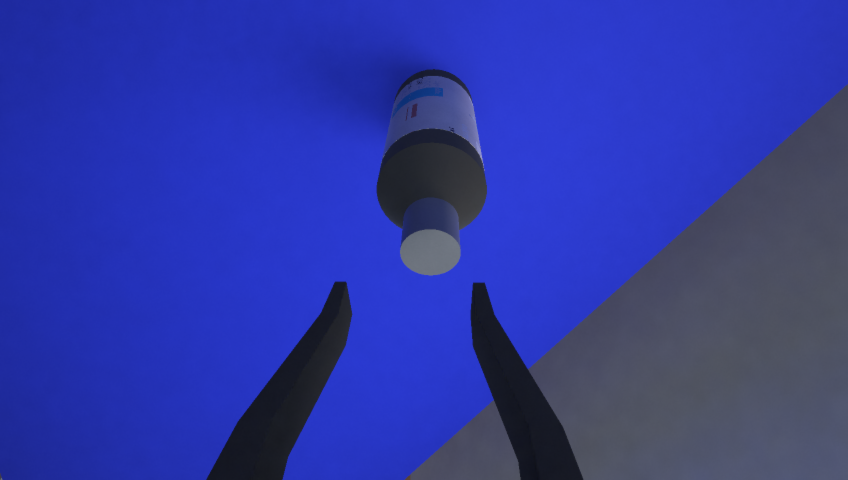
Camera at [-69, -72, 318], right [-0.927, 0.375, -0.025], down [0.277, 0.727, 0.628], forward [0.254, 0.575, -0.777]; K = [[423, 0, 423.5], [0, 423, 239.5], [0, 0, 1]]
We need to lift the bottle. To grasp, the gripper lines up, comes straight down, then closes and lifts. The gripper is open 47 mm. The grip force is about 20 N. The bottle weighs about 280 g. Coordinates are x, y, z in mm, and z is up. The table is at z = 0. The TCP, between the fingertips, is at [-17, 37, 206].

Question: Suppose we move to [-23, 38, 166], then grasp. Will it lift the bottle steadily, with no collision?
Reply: Yes

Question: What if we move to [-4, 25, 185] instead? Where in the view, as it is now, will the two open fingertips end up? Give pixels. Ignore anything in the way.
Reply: [317, 252] and [430, 252]

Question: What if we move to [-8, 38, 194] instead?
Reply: [336, 285] and [449, 286]

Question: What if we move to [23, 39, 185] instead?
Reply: [281, 289] and [385, 290]

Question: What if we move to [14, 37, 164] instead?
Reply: [307, 250] and [405, 250]
